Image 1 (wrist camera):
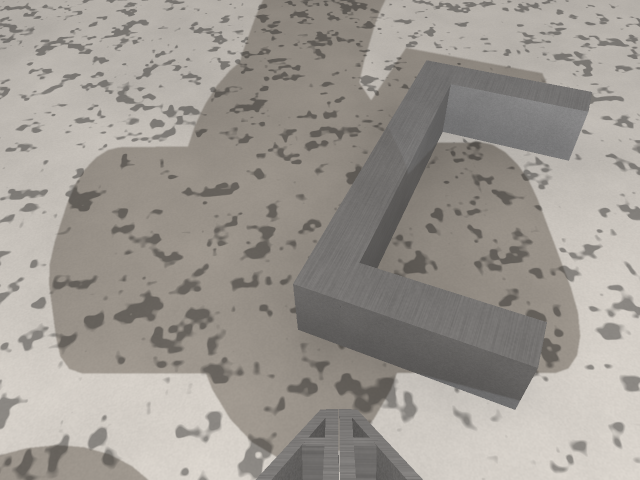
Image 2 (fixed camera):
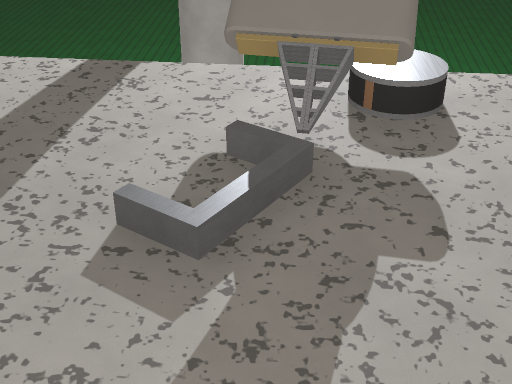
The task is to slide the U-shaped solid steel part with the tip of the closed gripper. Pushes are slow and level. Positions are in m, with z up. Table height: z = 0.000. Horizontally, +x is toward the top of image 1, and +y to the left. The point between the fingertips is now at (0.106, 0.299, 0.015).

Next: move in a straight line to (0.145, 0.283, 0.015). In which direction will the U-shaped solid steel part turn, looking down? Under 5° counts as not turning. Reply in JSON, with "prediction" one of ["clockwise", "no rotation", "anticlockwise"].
{"prediction": "no rotation"}
